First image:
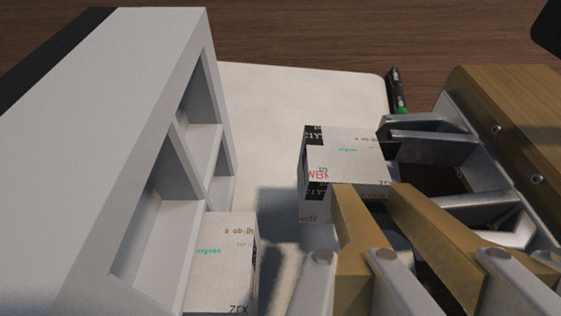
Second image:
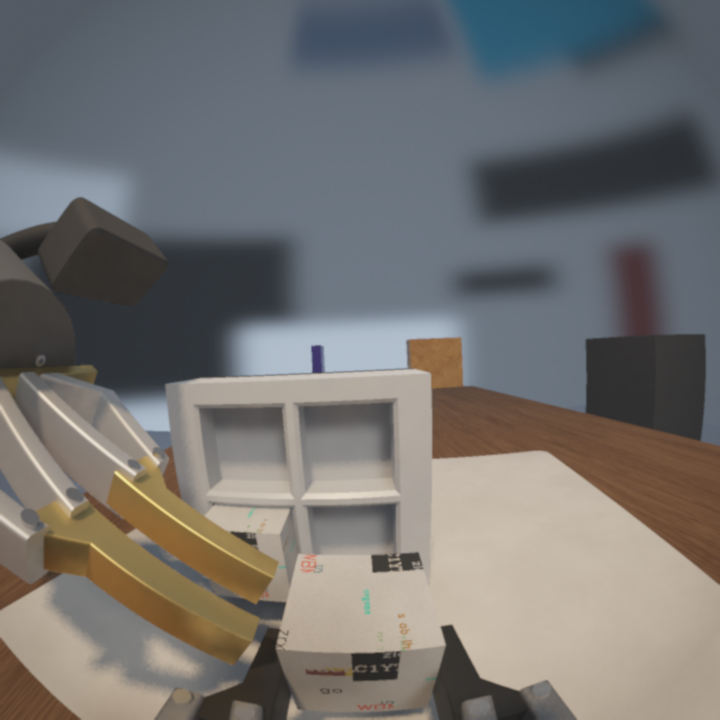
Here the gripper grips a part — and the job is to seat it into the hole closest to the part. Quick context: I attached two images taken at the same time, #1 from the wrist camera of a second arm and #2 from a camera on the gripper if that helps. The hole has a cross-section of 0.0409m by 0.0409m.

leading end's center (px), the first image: x=301, y=174
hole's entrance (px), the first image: x=224, y=184
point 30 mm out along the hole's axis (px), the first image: x=276, y=184
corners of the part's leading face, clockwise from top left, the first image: x=304, y=125, x=309, y=181, x=299, y=222, x=296, y=169
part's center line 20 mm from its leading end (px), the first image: x=337, y=176
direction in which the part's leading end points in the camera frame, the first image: [-1.00, -0.05, -0.04]
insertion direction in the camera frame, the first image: [-1.00, 0.00, 0.01]
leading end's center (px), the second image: x=359, y=594
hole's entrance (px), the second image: x=353, y=544
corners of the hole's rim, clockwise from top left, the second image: x=306, y=508, x=396, y=505, x=396, y=573, x=315, y=577
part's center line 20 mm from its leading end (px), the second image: x=360, y=637
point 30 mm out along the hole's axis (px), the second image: x=353, y=583
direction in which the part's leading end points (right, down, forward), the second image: [-0.02, -0.09, 1.00]
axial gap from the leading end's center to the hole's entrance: 44.2 mm
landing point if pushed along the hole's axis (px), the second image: x=358, y=533
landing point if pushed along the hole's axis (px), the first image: x=223, y=174
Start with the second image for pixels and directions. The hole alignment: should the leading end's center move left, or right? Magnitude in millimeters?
2.2 mm left
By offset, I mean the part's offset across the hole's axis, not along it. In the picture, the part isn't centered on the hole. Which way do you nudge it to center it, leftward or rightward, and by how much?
Leftward, 2.2 mm
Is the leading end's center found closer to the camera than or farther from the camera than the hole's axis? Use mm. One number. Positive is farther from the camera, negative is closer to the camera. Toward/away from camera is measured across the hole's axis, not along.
-6.3
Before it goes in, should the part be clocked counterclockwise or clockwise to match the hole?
counterclockwise
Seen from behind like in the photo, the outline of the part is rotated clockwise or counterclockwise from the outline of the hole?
clockwise
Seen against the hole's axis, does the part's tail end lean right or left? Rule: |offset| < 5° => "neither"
neither
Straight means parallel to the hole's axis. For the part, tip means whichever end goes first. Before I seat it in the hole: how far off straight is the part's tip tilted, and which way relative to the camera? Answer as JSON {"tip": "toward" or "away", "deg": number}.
{"tip": "toward", "deg": 4}
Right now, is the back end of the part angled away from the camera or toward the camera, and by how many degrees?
Away from the camera, 4 degrees
